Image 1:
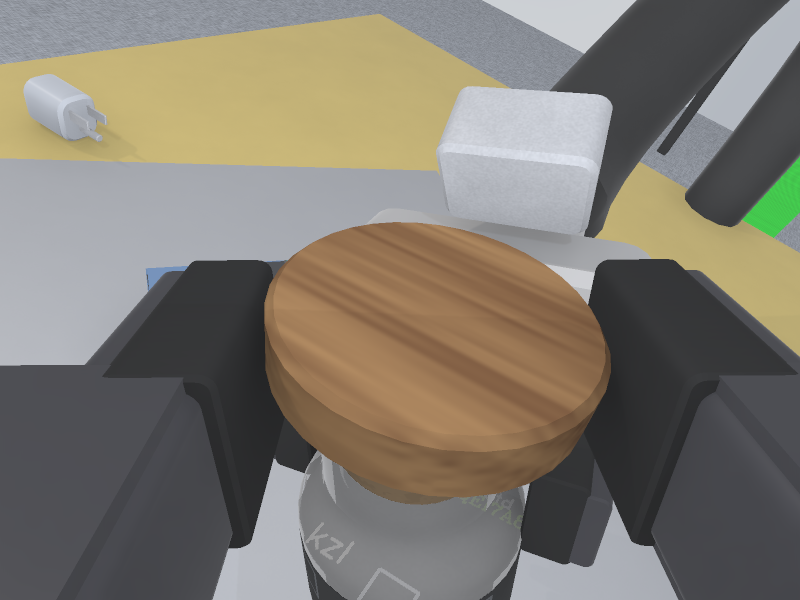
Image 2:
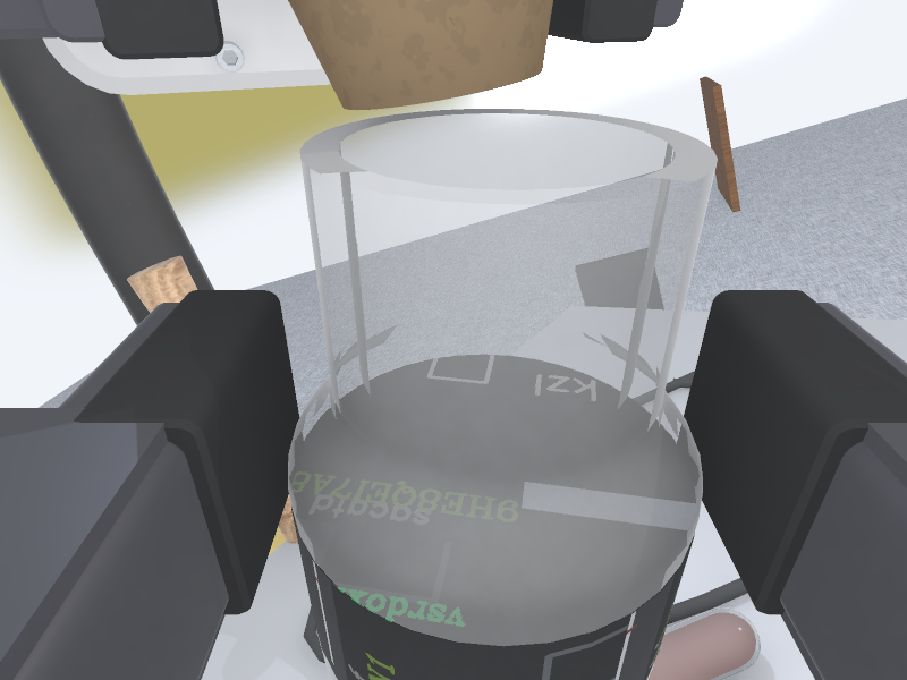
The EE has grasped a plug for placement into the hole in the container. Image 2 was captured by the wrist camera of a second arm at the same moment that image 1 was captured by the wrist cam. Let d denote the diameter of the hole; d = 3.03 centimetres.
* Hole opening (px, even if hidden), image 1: [414, 365]
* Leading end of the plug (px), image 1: [410, 432]
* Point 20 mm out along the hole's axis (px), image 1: [416, 268]
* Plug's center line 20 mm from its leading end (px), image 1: [434, 331]
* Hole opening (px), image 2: [503, 142]
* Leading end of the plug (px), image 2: [441, 87]
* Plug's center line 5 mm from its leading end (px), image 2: [433, 40]
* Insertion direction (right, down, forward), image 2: [0.00, 0.86, 0.51]
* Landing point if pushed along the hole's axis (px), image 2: [441, 109]
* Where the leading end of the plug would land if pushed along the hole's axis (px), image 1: [410, 443]
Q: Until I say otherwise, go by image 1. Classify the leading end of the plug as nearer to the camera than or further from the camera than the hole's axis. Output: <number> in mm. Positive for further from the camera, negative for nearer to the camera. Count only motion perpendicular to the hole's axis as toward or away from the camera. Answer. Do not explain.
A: -18.7
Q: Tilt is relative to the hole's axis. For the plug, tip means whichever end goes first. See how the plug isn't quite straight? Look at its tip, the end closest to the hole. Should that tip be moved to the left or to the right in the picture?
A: Right
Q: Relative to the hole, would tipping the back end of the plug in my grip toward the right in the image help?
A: No
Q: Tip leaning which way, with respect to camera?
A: Away from the camera.
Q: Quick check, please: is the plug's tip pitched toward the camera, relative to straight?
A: No
